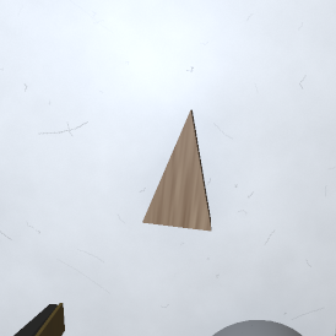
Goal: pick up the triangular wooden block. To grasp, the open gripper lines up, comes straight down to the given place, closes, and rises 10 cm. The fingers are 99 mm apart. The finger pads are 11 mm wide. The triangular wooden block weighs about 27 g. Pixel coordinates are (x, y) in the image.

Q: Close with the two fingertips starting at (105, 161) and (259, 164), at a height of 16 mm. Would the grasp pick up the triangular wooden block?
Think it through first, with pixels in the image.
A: Way in: clear.
The fingers overlap it by 12 mm from their tips.
Width at the pads: 23 mm
Once gripped, the pads press on it about 15° from head-on.
Weight: about 27 g
Center of mass: (182, 184), 15 mm horizontally from the middle of where it's gripped
The pads can hold that.
Answer: Yes.
